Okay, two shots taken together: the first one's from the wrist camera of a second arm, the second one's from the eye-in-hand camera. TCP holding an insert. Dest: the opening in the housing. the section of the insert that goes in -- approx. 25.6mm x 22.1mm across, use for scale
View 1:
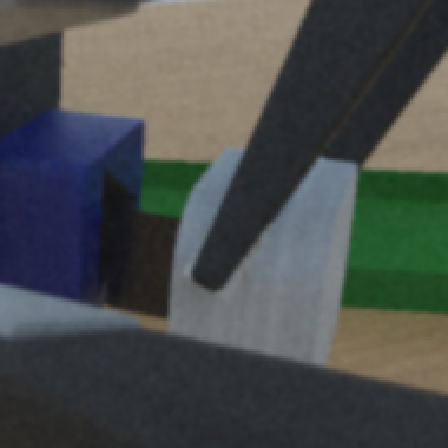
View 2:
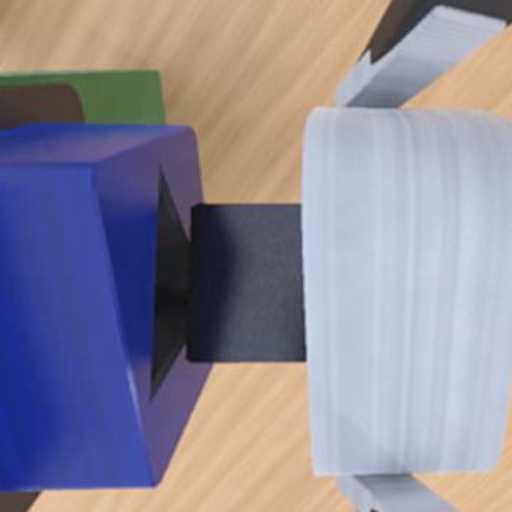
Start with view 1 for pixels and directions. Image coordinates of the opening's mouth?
(113,222)
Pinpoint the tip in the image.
(118,246)
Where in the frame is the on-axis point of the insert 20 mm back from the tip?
(202,262)
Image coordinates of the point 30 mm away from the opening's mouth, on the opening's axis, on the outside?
(241,245)
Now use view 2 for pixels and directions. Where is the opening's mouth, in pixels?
(178,289)
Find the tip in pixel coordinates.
(200,287)
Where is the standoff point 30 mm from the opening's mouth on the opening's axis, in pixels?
(364,288)
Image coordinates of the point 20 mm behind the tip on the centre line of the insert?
(317,286)
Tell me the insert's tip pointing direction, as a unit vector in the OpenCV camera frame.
[-1.00, 0.00, -0.06]
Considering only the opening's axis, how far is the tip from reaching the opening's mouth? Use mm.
2.1 mm
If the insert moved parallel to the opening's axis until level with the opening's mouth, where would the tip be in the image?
(188,287)
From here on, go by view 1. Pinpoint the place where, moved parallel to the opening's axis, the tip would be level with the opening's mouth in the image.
(109,244)
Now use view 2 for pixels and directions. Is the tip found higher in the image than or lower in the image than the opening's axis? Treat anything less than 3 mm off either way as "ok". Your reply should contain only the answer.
ok
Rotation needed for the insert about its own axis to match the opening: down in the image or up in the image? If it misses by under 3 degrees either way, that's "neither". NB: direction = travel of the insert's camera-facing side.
neither
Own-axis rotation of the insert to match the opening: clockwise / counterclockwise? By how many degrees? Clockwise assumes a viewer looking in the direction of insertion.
0 degrees
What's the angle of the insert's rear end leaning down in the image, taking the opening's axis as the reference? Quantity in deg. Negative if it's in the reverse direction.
0
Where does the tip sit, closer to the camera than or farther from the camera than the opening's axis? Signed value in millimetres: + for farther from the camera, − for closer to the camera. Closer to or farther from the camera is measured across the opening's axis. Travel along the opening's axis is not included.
5.3
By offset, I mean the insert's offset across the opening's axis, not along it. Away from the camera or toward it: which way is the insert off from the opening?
away
